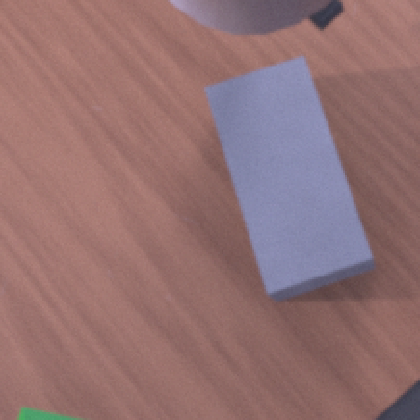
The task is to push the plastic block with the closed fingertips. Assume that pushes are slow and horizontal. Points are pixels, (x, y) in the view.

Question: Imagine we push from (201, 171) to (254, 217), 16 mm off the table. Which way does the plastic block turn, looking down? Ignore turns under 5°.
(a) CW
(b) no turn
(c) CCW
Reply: c
